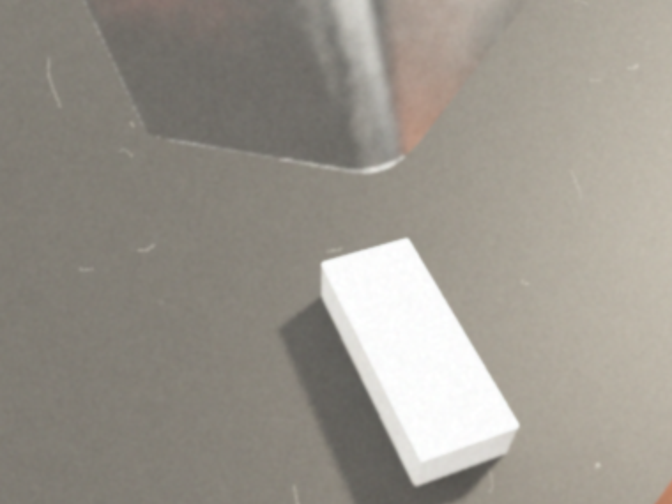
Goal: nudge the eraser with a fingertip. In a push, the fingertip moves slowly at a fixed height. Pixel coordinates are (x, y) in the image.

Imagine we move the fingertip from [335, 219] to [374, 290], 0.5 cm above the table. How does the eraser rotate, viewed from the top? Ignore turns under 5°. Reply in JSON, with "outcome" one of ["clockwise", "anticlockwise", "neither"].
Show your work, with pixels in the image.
In the image, it goes mostly down.
The center of mass is at [410, 354].
The push's line passes through the center of mass.
Pushing down, through the center of mass, slides it with almost no turn.
Answer: {"outcome": "neither"}
